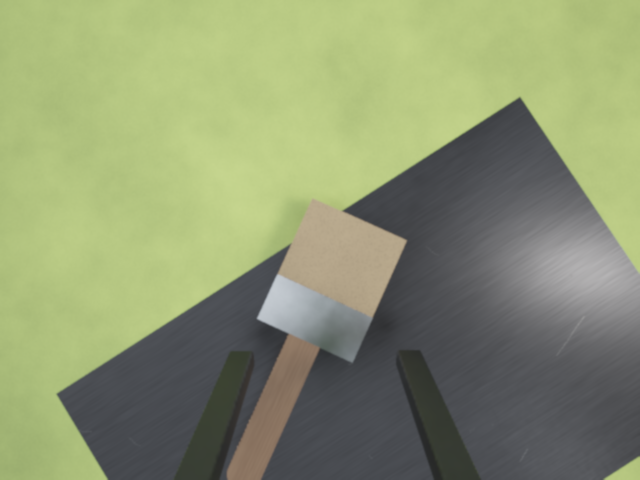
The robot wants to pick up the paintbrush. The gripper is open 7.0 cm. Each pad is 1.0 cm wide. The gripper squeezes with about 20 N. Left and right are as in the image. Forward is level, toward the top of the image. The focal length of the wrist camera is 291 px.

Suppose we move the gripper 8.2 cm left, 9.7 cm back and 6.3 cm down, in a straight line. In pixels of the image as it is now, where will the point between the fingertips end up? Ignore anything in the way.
[209, 460]

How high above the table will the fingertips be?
-4.1 cm

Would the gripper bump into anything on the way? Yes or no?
Yes
